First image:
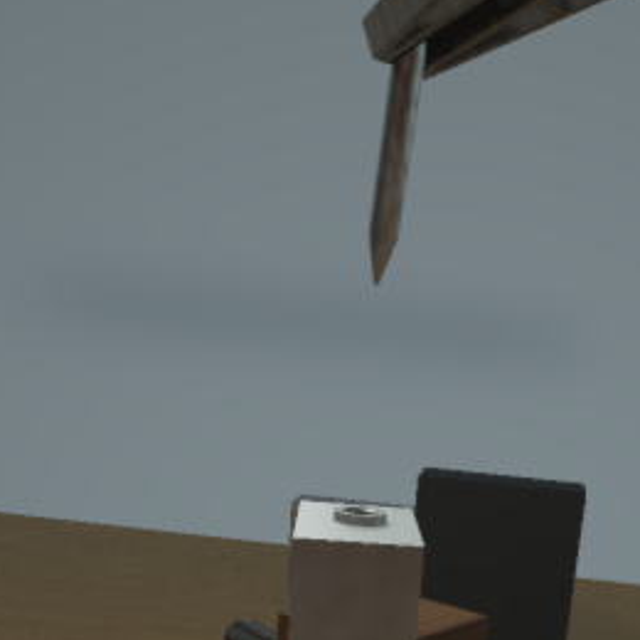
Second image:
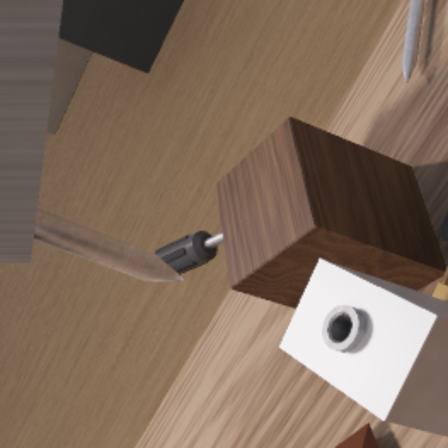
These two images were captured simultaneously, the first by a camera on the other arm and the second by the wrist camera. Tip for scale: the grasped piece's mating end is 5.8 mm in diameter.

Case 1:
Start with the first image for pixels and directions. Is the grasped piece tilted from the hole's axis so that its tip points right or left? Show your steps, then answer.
Tip at (376, 285)
30 mm back along its center line: (401, 108)
If it were straight, that would be at (388, 108)
The difference has a component of 12.8 px right
At about 5.61 px/mm, that's 12.8 / 5.61 = 2.3 mm
Its rear end leans asin(2.3 / 30) = 4° that way, so its tip points left
Final answer: left

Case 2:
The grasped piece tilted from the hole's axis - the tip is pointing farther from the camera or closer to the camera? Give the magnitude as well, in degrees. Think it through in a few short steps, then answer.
If it were straight, the grasped piece would be seen about 91° from end-on
It's seen about 88° from end-on
Its rear end leans 91 - 88 = 3° closer to the camera, so its tip points farther from the camera
Final answer: farther, 3 degrees
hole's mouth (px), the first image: (360, 510)
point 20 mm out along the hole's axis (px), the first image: (367, 409)
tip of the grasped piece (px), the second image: (182, 280)
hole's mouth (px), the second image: (339, 327)
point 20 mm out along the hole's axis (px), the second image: (269, 306)
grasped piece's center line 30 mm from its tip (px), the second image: (61, 233)
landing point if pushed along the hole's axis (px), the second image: (339, 327)
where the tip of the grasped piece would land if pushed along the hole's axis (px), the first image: (360, 510)

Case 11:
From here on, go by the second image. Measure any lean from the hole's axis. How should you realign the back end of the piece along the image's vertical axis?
Tilt it down

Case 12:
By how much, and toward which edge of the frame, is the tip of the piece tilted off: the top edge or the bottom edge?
4° toward the bottom edge
